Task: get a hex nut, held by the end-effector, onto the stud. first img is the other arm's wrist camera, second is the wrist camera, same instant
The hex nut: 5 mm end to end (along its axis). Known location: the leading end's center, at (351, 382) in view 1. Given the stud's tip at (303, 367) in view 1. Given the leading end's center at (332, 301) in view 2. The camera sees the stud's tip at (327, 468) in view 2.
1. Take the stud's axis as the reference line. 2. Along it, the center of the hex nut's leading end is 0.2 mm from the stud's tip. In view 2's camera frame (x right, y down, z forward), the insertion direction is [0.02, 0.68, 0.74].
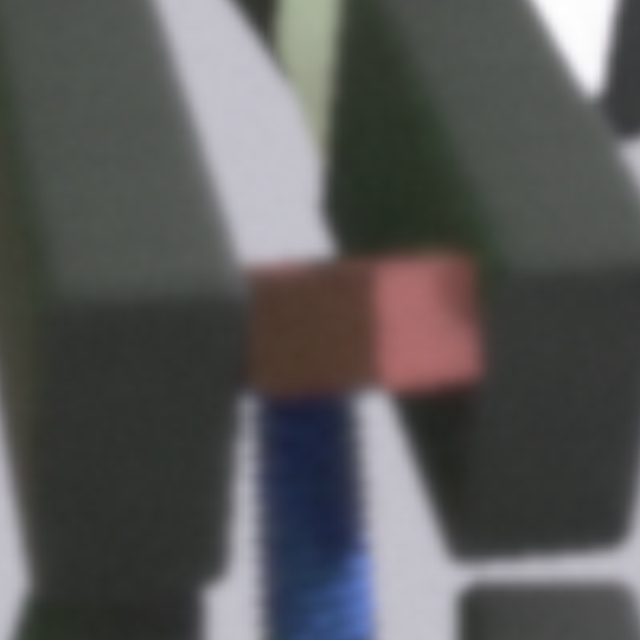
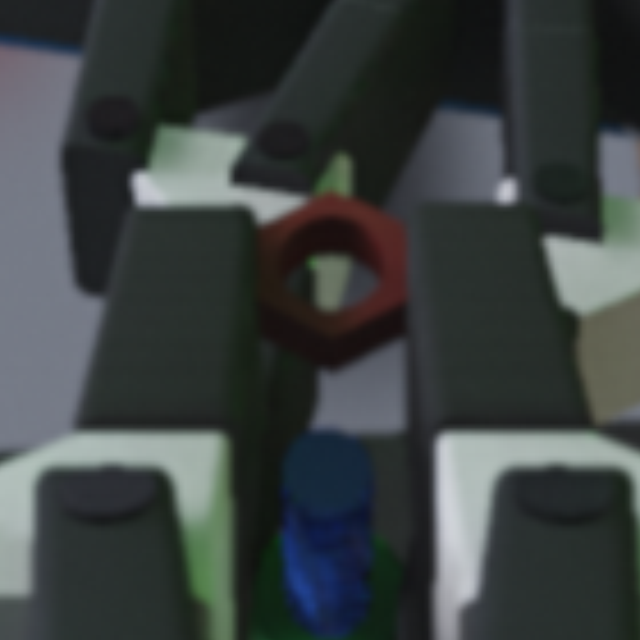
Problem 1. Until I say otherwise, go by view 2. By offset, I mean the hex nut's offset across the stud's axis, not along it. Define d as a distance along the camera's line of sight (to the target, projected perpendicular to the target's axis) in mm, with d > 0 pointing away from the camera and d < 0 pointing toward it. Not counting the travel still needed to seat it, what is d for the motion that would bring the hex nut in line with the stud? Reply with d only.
-11.6
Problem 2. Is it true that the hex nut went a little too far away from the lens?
Yes
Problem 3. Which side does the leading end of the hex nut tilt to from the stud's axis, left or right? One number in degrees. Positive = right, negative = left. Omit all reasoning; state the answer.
0
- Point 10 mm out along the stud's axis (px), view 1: (291, 153)
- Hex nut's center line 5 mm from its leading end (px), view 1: (345, 264)
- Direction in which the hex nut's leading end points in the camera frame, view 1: [0.05, 1.00, 0.02]
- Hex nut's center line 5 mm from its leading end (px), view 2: (332, 261)
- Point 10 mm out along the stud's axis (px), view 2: (326, 392)
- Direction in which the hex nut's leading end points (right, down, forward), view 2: [0.02, 0.68, 0.73]
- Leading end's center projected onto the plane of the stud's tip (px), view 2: (332, 303)
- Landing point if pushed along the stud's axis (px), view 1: (351, 387)
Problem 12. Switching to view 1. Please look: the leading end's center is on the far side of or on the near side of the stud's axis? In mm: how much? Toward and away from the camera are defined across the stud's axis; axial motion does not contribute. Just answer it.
Near side, 11.4 mm
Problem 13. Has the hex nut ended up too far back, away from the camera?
No
